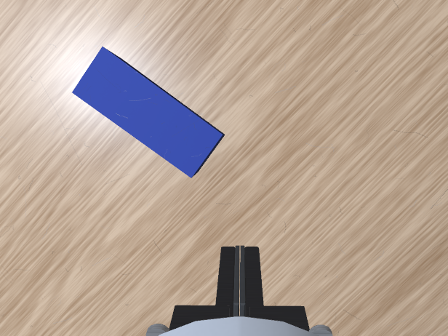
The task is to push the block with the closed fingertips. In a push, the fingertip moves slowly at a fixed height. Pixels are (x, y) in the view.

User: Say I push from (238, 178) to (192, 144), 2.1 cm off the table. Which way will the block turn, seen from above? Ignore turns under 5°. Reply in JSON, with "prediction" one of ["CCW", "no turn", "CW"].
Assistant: {"prediction": "no turn"}
